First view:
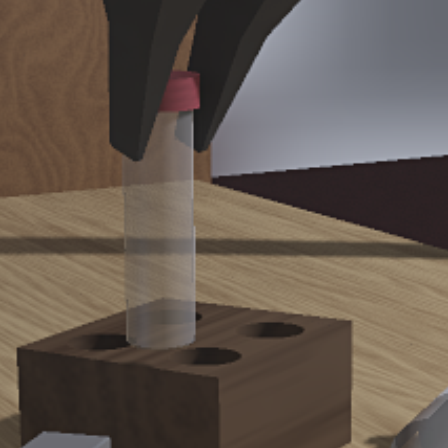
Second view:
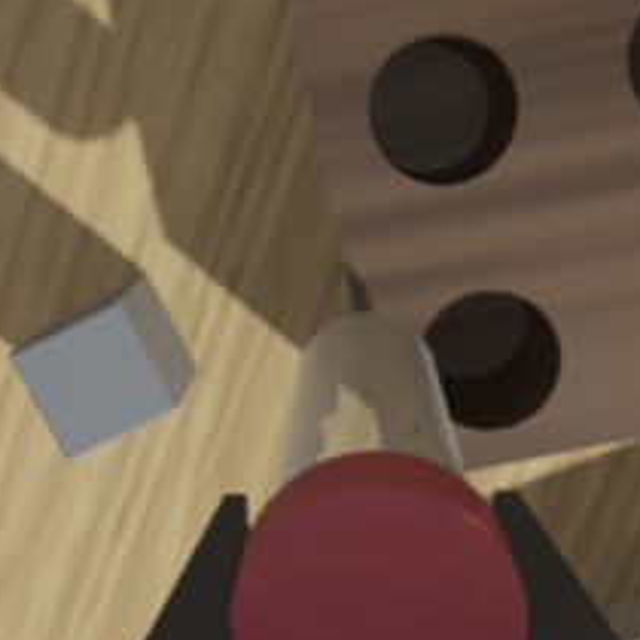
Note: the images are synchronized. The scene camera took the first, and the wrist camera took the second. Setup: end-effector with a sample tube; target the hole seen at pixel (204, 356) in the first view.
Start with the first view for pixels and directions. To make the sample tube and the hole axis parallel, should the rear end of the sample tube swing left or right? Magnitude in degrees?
Left, 1°

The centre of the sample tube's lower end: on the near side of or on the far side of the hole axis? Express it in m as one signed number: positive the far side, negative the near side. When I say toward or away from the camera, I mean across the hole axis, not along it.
-0.0145

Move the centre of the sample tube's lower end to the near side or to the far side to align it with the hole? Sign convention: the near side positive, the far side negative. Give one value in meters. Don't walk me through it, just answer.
-0.0145

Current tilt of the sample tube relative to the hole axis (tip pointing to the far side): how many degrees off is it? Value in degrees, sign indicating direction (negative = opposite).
1

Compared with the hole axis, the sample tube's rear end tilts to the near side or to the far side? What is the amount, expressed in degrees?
Near side, 1°
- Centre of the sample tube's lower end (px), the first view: (160, 342)
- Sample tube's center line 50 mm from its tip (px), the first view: (158, 180)
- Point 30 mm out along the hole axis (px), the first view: (203, 262)
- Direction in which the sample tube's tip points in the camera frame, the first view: [0.02, 0.96, 0.29]
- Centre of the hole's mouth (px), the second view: (489, 361)
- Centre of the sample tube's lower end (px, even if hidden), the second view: (366, 378)
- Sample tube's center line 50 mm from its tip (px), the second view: (372, 495)
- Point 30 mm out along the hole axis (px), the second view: (518, 410)
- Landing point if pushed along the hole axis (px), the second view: (365, 365)
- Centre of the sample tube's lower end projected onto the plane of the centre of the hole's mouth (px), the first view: (161, 369)
